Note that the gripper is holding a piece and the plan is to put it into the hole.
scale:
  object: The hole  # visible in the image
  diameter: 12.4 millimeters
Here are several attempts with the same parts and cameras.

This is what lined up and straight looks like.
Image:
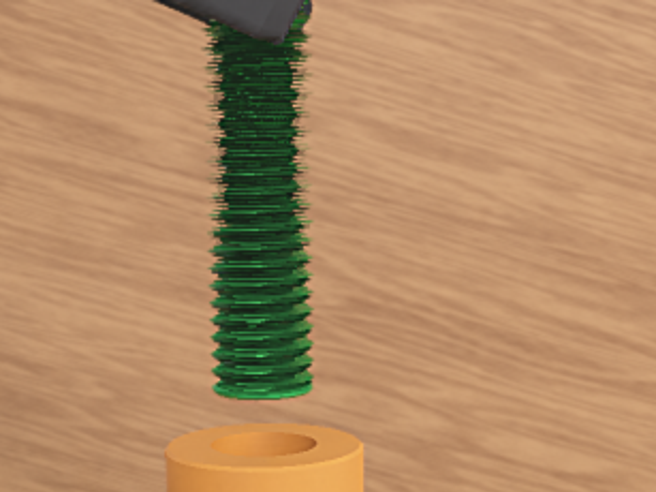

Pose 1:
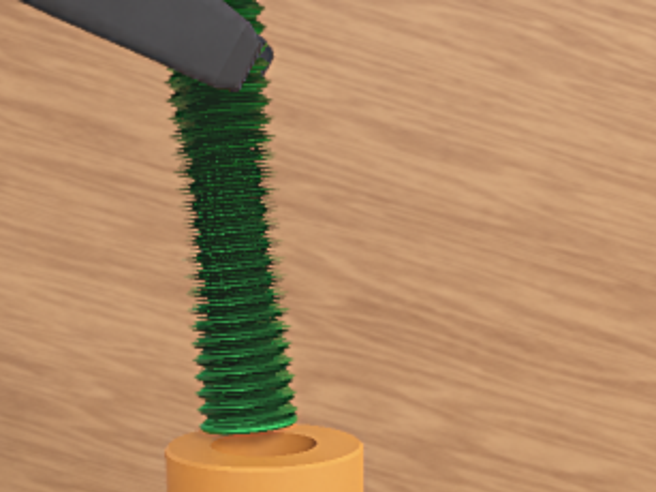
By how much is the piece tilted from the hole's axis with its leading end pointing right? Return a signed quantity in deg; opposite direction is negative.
4

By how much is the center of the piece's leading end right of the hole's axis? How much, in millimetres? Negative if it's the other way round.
-1.7

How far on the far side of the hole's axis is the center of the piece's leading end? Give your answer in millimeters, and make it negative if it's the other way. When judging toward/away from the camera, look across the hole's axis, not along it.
1.7

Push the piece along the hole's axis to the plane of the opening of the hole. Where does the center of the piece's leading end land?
(249, 440)

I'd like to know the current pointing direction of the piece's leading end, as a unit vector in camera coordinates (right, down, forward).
[0.09, 0.97, 0.22]

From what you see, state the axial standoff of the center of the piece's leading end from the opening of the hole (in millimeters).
1.7 mm

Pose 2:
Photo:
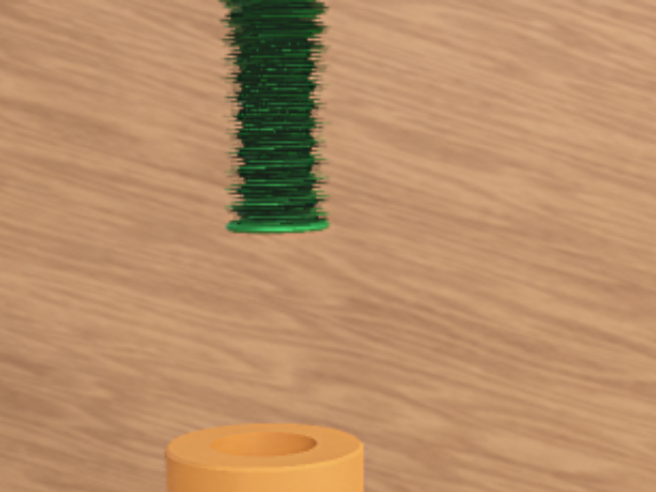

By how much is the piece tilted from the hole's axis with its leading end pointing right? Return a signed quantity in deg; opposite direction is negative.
0

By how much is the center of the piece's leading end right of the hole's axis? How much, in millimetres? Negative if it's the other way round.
2.0

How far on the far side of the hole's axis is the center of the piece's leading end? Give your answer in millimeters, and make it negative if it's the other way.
-0.1

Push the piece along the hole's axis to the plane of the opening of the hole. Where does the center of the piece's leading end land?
(280, 443)

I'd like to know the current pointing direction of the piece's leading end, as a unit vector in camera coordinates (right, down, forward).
[0.03, 0.96, 0.29]

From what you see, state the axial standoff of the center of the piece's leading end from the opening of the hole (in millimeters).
24.3 mm

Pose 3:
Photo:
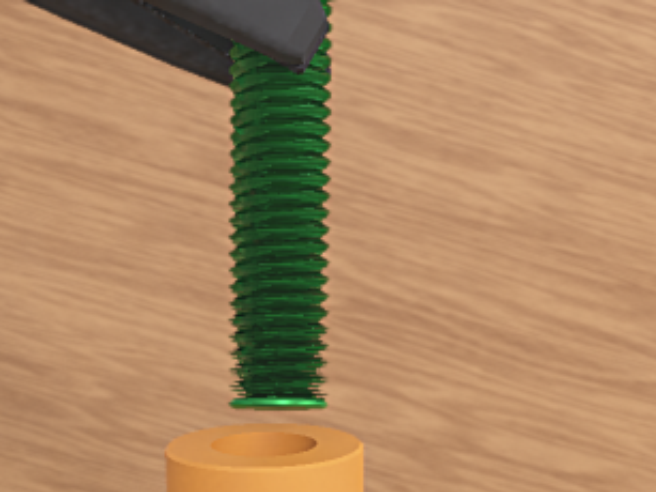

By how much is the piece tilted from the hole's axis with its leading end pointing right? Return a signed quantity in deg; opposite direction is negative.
-1

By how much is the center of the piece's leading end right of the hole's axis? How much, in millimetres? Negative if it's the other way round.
1.7

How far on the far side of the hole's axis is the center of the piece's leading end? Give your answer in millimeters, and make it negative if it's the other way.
2.0

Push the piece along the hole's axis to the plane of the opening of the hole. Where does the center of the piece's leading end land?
(278, 439)

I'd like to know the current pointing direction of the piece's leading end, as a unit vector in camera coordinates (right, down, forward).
[-0.01, 1.00, 0.04]

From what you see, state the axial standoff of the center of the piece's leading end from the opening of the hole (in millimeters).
3.7 mm

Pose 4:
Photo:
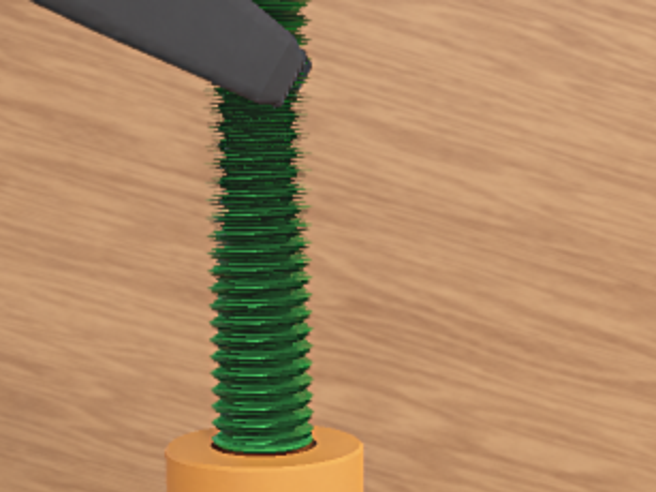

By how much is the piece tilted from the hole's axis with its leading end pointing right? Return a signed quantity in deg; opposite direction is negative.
0

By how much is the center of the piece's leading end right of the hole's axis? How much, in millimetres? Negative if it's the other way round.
-0.1

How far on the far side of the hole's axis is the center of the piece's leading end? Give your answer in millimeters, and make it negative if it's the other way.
0.1

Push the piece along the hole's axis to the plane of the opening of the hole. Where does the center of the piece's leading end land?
(263, 443)

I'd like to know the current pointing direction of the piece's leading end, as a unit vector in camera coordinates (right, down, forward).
[0.02, 0.96, 0.28]

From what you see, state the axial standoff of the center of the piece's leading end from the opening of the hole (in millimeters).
0.2 mm

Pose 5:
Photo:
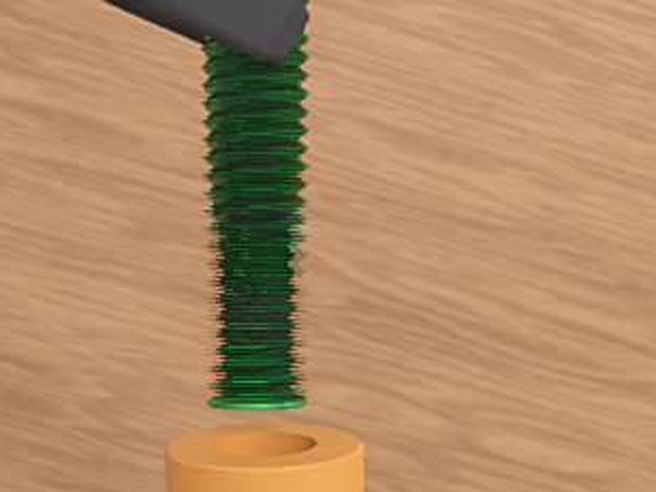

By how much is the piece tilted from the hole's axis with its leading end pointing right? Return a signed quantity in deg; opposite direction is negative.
-1

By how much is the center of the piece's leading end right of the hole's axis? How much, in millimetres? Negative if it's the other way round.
-0.7

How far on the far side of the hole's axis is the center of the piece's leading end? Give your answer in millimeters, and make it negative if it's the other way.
-1.4

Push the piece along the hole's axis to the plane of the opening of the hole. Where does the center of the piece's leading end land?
(258, 446)

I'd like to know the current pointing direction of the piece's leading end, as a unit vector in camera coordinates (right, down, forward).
[0.01, 0.99, 0.16]

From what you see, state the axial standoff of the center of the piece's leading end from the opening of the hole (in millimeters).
4.7 mm

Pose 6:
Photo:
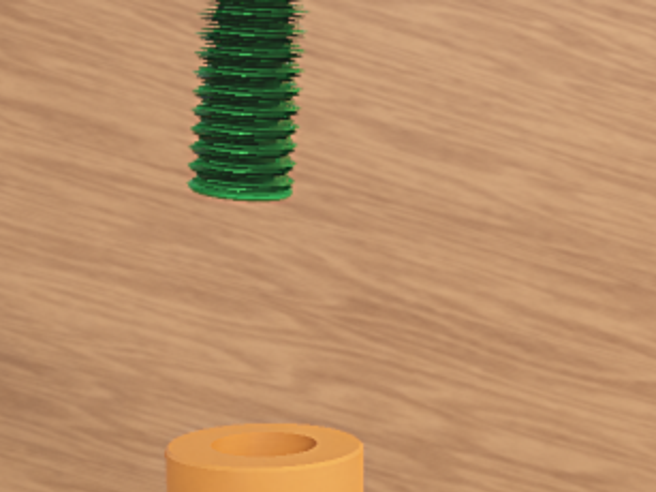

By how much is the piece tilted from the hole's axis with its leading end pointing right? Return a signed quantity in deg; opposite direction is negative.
-6

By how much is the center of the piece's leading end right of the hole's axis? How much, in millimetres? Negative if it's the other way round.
-2.1

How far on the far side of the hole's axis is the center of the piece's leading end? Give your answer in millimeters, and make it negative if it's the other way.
-0.2

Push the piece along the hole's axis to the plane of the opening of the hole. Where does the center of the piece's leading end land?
(245, 444)

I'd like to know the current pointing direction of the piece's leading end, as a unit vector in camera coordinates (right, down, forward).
[-0.07, 0.91, 0.41]

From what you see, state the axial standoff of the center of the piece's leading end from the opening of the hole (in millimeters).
28.4 mm

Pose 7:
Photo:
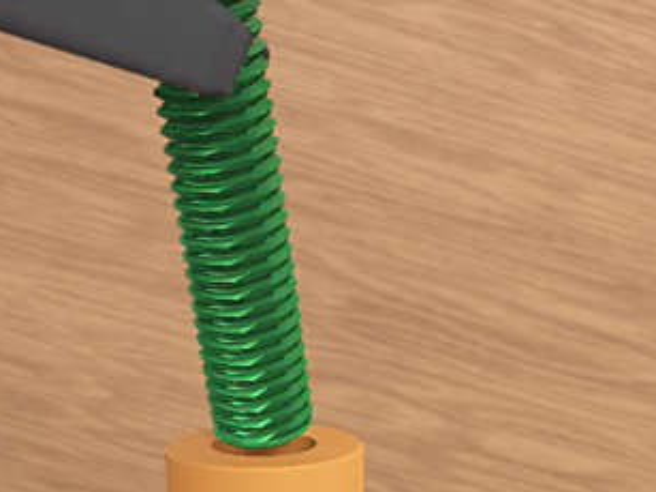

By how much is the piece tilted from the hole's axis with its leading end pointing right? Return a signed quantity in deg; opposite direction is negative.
7

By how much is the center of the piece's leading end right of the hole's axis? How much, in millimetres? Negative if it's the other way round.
0.0

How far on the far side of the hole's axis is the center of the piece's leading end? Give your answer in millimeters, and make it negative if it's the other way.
0.0

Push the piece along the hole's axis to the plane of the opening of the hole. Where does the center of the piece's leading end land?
(264, 443)

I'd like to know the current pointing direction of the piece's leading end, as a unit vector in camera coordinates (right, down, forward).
[0.15, 0.83, 0.53]

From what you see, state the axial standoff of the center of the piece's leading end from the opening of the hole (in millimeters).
2.2 mm
